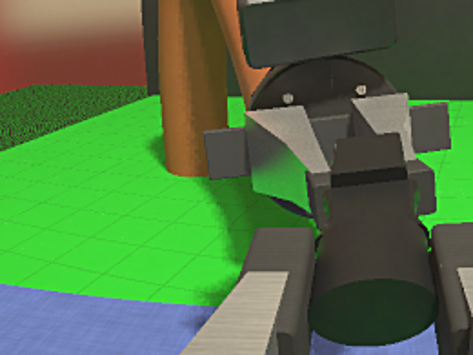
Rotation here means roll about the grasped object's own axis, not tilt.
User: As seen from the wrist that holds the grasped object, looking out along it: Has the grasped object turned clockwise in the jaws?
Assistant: no

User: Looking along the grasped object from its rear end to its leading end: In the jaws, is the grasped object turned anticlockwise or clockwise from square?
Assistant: anticlockwise

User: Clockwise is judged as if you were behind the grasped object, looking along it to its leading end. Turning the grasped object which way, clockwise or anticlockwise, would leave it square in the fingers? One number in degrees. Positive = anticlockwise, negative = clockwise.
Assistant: -5
